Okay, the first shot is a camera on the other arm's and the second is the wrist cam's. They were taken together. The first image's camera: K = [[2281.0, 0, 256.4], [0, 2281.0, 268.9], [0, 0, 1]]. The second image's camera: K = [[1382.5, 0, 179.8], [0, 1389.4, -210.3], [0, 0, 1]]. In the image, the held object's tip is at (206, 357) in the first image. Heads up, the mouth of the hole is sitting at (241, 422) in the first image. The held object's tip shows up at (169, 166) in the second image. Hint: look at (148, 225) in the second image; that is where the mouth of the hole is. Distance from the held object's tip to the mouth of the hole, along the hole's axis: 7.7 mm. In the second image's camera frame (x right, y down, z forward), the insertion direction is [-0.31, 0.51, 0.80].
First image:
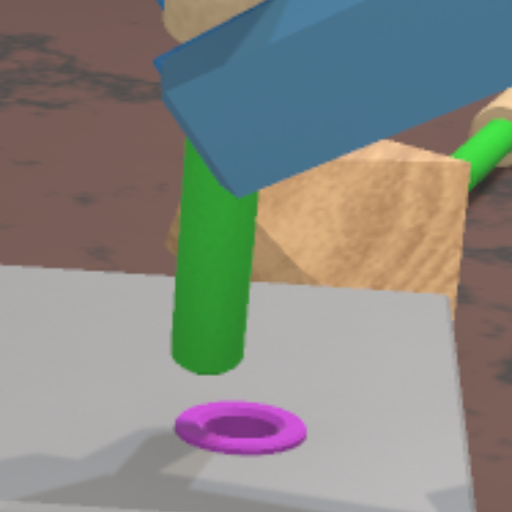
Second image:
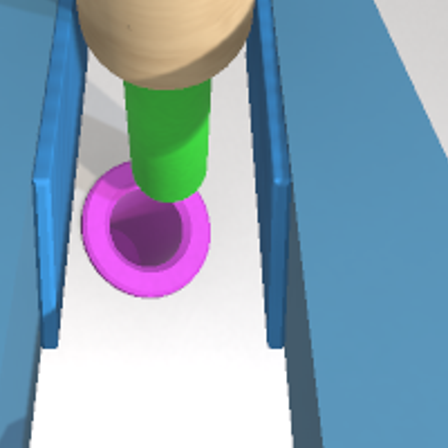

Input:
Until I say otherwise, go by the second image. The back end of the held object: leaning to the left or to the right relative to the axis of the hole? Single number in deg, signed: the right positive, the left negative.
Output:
-18

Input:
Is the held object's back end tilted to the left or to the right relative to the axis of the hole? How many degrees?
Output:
left, 18°

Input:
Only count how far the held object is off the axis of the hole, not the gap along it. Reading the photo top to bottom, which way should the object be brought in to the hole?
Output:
Toward the bottom

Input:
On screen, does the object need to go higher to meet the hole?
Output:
No

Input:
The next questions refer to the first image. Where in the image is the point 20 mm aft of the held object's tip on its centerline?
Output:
(218, 209)

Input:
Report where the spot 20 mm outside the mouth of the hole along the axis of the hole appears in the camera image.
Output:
(250, 254)

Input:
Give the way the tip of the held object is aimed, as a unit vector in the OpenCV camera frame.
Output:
[-0.08, 0.82, 0.57]

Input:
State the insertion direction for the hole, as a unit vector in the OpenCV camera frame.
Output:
[-0.06, 0.96, 0.28]

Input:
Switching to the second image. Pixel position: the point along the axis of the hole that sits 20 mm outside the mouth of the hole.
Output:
(207, 173)

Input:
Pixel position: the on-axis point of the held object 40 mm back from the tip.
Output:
(166, 19)

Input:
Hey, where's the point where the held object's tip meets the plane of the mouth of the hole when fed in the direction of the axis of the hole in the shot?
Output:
(148, 186)

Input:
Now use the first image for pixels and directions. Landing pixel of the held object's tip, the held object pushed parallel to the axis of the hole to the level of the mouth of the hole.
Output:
(203, 421)

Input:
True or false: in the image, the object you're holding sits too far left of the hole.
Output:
True

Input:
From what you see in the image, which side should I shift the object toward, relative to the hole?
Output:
The right
